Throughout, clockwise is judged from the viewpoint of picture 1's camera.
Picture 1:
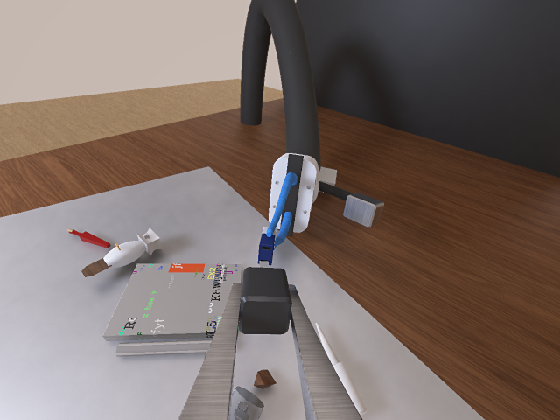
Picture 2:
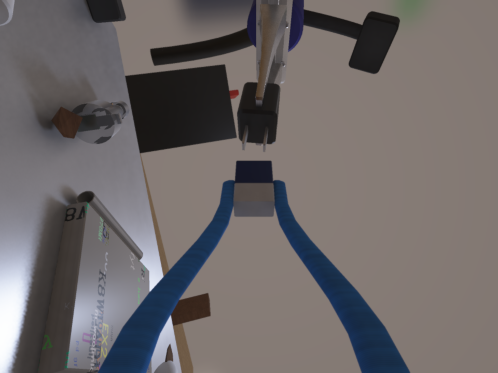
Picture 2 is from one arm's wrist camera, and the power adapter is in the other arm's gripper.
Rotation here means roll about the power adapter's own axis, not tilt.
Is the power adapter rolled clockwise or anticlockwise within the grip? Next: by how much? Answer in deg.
0 deg
